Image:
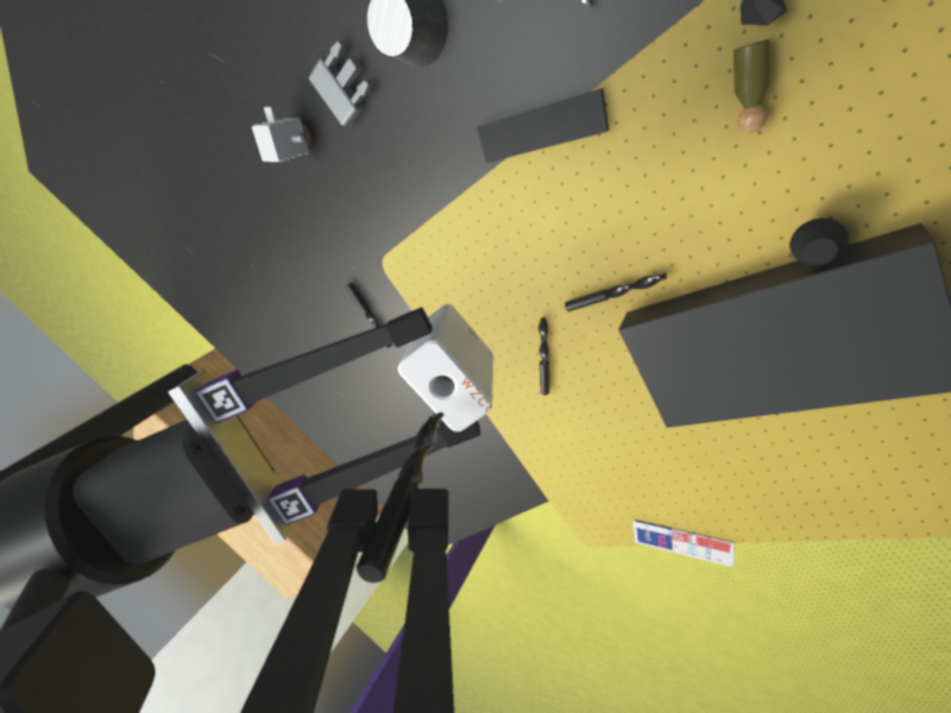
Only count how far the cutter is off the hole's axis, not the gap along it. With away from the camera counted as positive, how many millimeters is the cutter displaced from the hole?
8.2 mm
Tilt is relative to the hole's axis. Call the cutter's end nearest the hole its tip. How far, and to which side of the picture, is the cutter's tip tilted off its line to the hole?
5° to the right
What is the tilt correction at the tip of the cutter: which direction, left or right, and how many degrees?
Left, 5°
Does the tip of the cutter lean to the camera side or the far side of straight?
It leans to the camera side, by 6°.
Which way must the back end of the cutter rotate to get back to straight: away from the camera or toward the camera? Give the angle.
Toward the camera, 6°
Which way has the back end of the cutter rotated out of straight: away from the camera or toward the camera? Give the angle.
Away from the camera, 6°
